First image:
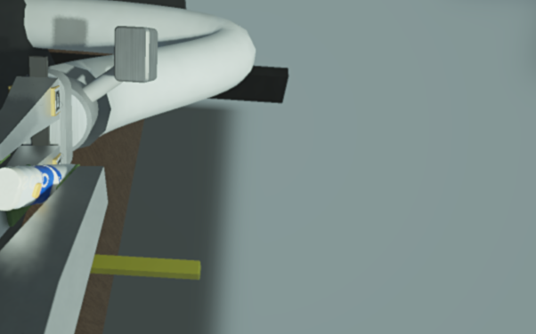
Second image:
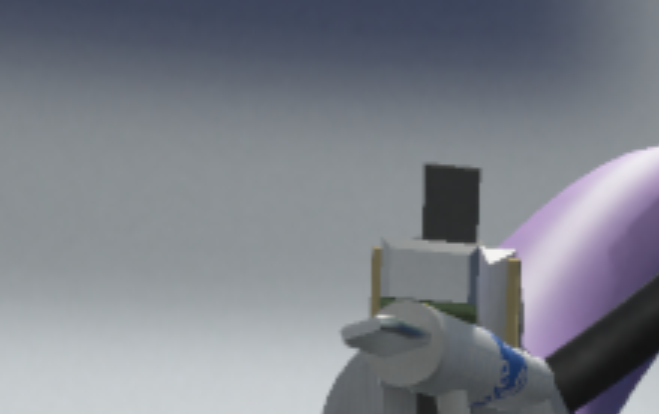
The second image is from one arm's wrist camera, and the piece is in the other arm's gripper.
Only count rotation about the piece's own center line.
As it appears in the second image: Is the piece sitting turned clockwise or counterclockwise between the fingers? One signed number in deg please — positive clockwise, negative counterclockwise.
-15.8

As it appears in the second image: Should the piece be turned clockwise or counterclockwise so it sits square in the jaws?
clockwise

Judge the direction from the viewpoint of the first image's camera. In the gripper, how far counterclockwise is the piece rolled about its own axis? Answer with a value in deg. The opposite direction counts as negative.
-15.8

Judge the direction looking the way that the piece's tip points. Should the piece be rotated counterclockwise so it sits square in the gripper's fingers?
yes
